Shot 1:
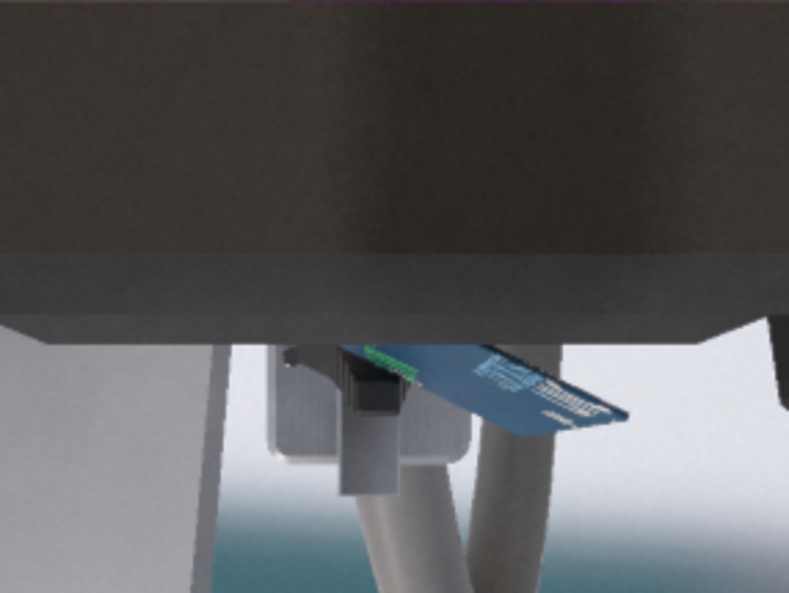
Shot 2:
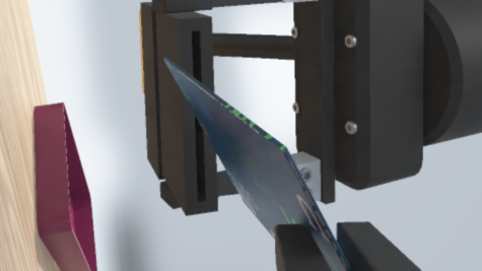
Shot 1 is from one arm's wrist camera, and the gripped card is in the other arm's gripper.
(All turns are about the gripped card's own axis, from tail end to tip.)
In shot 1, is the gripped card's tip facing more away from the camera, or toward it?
toward
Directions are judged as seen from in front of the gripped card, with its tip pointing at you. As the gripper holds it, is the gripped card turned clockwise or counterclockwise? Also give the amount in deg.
27 degrees clockwise
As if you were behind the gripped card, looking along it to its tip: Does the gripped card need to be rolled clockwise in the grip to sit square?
yes
